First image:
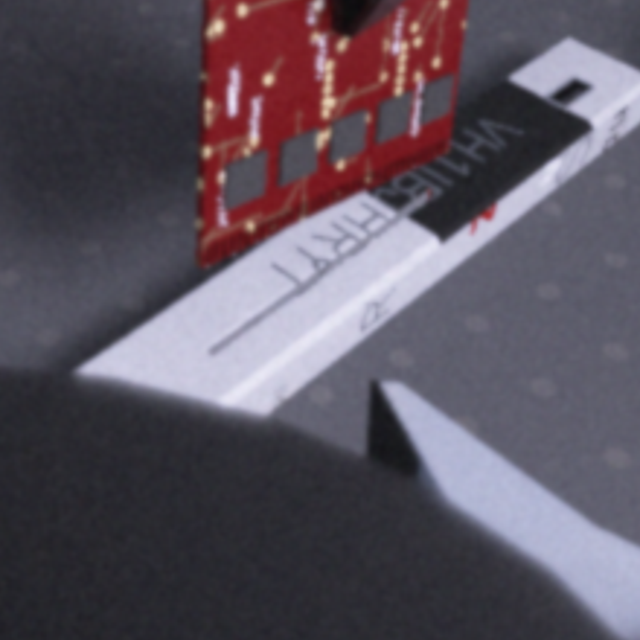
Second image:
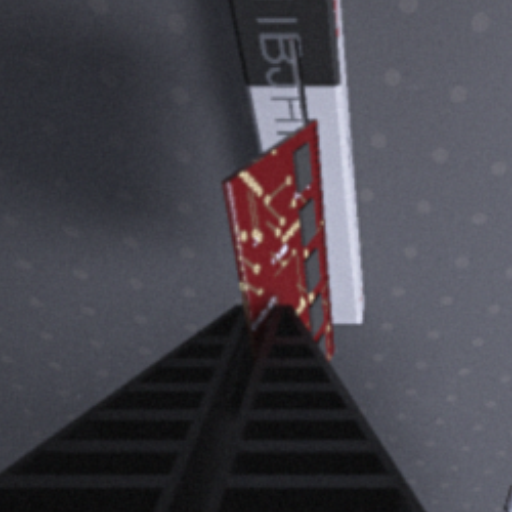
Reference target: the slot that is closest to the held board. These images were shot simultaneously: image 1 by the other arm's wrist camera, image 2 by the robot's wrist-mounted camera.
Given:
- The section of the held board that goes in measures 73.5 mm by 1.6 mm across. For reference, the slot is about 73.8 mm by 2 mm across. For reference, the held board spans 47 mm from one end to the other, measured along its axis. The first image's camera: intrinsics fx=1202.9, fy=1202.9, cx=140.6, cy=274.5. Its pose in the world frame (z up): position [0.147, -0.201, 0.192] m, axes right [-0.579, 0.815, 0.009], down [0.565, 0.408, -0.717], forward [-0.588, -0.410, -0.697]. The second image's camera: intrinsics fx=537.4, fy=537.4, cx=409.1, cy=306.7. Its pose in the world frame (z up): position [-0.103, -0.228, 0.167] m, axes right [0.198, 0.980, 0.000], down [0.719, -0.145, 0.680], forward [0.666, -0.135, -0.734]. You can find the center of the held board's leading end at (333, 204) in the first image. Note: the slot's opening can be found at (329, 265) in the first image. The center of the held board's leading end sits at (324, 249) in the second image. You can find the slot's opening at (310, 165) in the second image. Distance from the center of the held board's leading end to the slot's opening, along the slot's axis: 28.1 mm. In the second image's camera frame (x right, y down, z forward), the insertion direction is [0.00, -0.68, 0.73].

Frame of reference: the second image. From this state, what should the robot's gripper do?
Tilt the held board's back end 13.8 degrees to the right and 6.3 degrees further from the camera, pivoting on its leading end. Shift the held board 9.8 mm to the left and 9.2 mm nearer to the camera. Then push it straight in.
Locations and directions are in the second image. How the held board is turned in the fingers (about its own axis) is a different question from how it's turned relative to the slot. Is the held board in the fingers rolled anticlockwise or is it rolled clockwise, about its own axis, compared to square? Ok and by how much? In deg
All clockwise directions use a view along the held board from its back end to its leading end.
Clockwise, 1.0 degrees
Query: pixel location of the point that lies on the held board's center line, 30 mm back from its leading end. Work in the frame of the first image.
(346, 52)
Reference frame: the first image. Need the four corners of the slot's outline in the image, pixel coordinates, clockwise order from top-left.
(209, 346), (428, 189), (435, 194), (216, 351)
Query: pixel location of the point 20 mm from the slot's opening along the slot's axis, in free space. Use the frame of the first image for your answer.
(341, 193)
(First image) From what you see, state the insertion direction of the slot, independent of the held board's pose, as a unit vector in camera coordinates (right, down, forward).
[-0.01, 0.72, 0.70]
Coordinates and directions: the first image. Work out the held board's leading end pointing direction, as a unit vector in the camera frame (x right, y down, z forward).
[0.00, 0.87, 0.49]
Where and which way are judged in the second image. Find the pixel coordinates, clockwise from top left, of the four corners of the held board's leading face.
(312, 124), (318, 125), (334, 347), (330, 346)
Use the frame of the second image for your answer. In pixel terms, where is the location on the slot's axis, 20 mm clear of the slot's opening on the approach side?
(301, 199)
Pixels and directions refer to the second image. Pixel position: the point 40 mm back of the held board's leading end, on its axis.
(267, 327)
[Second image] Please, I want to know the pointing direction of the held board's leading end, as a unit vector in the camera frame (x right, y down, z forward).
[0.20, -0.53, 0.83]
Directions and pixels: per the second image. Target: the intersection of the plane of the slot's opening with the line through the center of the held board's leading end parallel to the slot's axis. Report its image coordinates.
(334, 197)
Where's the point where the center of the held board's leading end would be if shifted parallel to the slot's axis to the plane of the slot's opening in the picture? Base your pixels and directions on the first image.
(317, 307)
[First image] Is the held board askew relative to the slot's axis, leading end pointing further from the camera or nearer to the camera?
Nearer
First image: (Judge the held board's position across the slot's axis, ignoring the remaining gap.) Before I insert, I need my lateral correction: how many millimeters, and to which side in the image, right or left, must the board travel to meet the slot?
1.2 mm, right
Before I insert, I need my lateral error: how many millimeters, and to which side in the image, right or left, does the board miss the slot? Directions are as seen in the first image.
1.2 mm, left
